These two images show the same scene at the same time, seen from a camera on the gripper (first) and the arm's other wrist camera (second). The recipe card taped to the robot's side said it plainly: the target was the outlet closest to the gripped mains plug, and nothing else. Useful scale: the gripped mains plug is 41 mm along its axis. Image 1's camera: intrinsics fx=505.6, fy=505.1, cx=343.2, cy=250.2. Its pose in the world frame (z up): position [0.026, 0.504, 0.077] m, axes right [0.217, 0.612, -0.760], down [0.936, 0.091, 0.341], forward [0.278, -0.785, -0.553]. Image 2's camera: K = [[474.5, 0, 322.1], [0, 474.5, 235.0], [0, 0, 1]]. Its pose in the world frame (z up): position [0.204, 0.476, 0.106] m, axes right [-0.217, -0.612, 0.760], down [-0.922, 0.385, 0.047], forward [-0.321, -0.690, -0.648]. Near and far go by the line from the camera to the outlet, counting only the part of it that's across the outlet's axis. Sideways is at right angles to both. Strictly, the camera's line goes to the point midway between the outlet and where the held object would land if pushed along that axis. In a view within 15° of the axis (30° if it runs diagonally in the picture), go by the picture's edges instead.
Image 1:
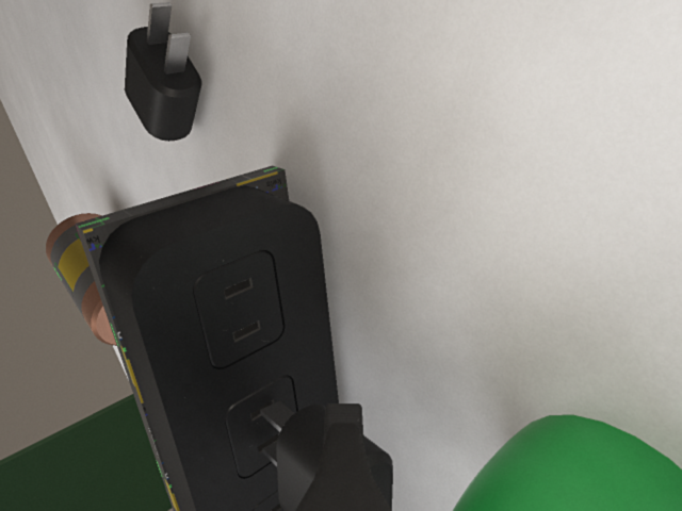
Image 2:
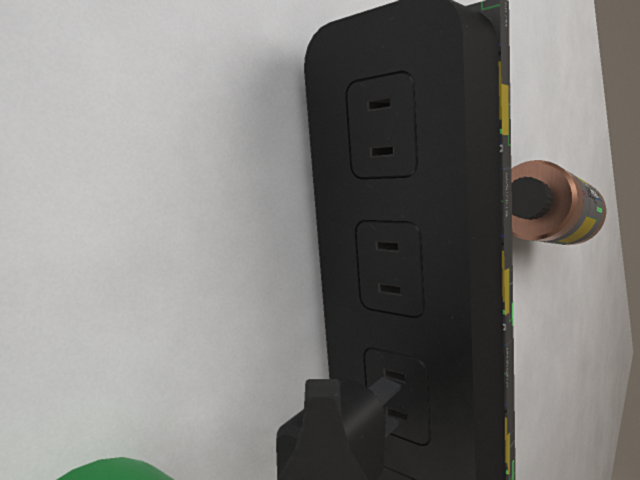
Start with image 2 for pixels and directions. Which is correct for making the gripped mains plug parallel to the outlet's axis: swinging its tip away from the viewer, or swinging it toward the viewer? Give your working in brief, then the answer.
If it were straight, the gripped mains plug would be seen about 43° from end-on
It's seen about 46° from end-on
Its rear end leans 46 - 43 = 3° away from the viewer, so its tip points toward the viewer
Answer: Away
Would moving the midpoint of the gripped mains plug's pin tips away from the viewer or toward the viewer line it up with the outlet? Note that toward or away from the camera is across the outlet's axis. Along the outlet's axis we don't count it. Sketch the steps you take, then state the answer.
Image 2: tip at (391, 400), outlet at (395, 395)
Image 1: tip at (270, 426), outlet at (266, 427)
Let g be the gap along the axis, d the offset away from image 2's camera, and s the offset downward in image 2
s ≈ 0.2 mm
In image 2 it looks 1.9 mm out along the axis: 0.68 g + 0.73 d = 1.9
In image 1 it looks 0.7 mm out along the axis: 0.75 g - 0.24 d - 0.61 s = 0.7
Solving: g = 1.5 mm, d = 1.2 mm
Answer: Toward
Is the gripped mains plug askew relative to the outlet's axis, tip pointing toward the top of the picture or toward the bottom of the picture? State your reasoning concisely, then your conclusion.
Tip at (391, 400)
20 mm back along its center line: (351, 436)
If it were straight, that would be at (351, 432)
The difference has a component of 3.6 px toward the bottom of the picture
At about 3.97 px/mm, that's 3.6 / 3.97 = 0.9 mm
Its rear end leans asin(0.9 / 20) = 3° that way, so its tip points toward the top of the picture
Answer: Up
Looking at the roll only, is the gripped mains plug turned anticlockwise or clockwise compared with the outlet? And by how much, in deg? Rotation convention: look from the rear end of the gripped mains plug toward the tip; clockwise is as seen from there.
Clockwise, 9°
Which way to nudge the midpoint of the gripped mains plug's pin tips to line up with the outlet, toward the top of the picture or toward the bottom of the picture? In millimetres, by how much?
Up, 0.2 mm
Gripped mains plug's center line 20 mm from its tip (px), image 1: (312, 465)
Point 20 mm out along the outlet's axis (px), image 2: (356, 427)
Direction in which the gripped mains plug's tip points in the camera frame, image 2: [0.64, -0.24, 0.73]
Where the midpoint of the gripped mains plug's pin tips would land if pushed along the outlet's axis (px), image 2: (393, 398)
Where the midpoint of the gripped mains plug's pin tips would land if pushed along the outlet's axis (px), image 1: (267, 423)
